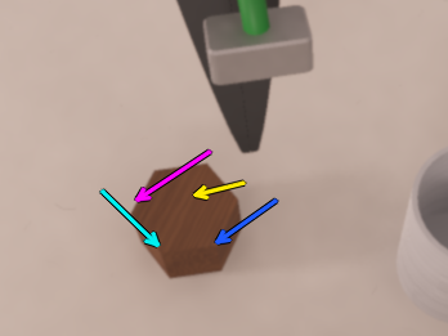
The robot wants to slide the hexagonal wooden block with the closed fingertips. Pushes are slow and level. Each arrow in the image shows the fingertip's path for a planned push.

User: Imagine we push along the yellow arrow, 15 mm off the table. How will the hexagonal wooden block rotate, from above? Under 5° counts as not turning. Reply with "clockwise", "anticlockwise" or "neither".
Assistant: anticlockwise
